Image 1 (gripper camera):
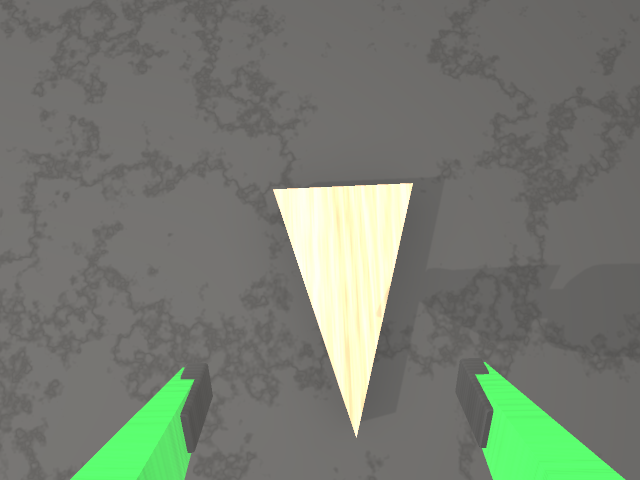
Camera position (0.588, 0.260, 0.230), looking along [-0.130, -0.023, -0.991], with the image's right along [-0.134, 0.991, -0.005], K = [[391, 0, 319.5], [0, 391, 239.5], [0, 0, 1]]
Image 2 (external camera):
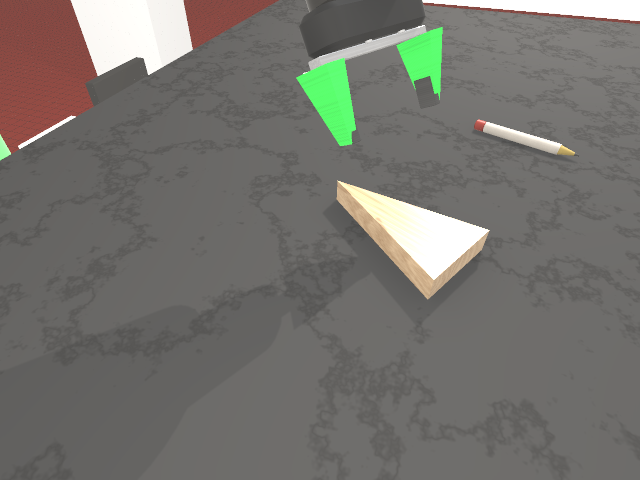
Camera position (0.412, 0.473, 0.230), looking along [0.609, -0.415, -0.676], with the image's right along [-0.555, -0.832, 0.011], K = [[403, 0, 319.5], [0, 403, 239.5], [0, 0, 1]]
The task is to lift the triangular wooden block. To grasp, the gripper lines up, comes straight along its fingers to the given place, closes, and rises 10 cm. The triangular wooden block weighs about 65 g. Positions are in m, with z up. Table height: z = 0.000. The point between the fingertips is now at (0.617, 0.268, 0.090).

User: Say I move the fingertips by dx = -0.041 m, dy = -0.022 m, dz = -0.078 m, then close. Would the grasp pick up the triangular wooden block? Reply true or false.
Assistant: false

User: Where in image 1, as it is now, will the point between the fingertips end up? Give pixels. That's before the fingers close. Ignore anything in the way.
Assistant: (299, 265)

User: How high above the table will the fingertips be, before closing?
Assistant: 0.012 m

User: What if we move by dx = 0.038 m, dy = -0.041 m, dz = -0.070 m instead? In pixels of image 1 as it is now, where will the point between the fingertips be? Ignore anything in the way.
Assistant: (241, 413)
